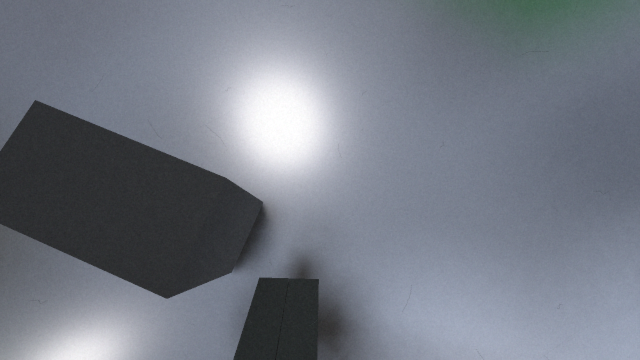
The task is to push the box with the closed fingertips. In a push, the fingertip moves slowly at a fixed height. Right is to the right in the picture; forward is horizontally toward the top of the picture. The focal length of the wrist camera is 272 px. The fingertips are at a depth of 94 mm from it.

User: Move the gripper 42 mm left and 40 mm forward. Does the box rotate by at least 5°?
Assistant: Yes

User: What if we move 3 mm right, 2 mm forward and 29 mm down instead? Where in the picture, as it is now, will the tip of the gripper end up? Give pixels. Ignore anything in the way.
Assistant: (302, 275)

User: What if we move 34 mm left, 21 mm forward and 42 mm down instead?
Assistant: (233, 233)

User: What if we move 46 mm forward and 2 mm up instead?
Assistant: (291, 163)
